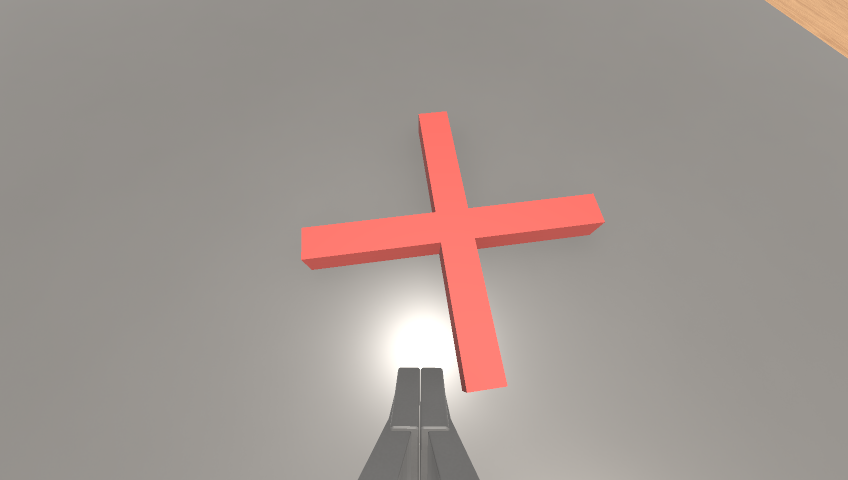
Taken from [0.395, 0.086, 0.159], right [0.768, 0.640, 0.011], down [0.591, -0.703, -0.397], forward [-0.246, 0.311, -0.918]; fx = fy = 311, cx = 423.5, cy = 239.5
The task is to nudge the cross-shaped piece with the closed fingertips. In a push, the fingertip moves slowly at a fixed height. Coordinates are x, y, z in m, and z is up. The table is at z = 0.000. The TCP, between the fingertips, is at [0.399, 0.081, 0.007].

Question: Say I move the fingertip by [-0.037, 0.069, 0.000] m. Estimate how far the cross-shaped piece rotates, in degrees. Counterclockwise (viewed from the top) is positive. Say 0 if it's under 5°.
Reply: 0
